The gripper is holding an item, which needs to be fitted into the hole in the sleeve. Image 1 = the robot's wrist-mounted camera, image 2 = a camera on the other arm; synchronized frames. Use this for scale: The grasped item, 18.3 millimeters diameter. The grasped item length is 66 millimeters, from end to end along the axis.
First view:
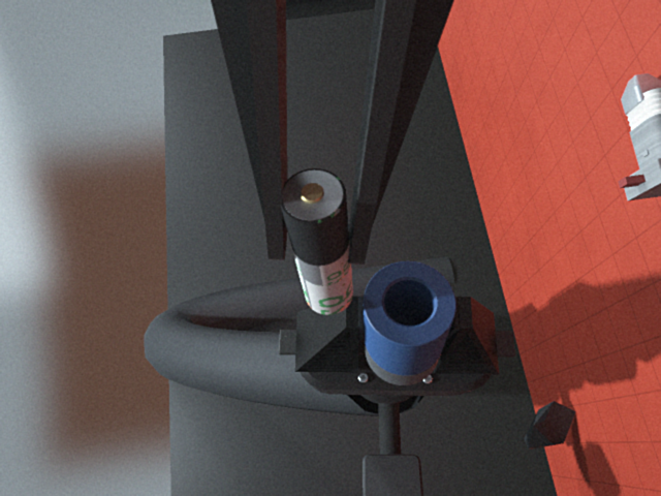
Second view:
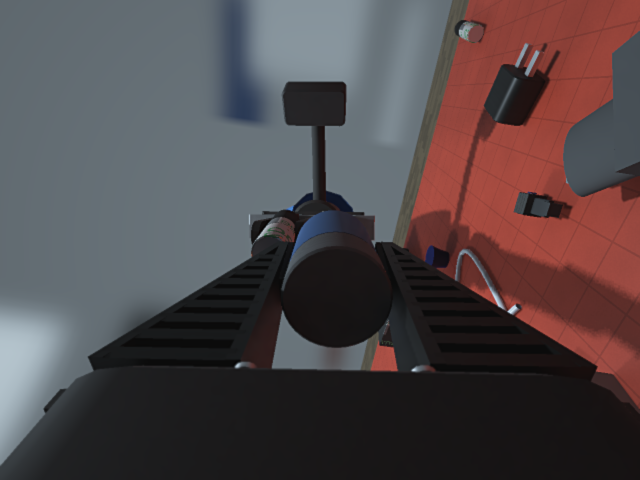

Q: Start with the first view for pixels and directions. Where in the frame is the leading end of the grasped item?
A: (329, 292)

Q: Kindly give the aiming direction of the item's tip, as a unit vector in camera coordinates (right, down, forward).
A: [0.07, 0.49, 0.87]

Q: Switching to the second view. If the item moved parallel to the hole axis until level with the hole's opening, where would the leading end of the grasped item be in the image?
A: (269, 253)

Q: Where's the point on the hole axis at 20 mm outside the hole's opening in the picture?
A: (332, 235)

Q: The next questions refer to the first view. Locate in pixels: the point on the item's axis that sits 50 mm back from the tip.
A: (317, 223)

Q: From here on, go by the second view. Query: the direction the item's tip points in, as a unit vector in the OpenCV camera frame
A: [-0.02, 0.28, -0.96]

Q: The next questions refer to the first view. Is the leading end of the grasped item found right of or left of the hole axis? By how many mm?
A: left, 30 mm

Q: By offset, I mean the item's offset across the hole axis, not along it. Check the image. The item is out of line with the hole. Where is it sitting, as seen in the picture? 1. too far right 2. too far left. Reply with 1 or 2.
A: 2

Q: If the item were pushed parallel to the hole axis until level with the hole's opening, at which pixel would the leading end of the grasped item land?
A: (329, 293)

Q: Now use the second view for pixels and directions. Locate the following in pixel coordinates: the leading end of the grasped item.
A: (269, 253)

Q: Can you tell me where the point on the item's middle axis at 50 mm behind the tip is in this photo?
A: (283, 228)

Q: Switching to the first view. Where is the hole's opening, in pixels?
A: (409, 301)

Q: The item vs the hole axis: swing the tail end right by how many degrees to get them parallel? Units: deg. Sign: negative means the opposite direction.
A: 0

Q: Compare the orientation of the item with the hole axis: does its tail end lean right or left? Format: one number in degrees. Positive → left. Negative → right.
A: 0

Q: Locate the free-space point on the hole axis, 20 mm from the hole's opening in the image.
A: (413, 278)

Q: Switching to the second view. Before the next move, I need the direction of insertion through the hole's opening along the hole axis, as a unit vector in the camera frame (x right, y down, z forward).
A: [-0.02, 0.28, -0.96]

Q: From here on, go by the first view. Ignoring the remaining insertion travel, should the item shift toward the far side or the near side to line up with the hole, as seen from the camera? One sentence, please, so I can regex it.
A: It should shift toward the near side.

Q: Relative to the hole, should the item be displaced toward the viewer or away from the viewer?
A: Toward the viewer

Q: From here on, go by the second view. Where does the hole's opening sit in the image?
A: (333, 246)
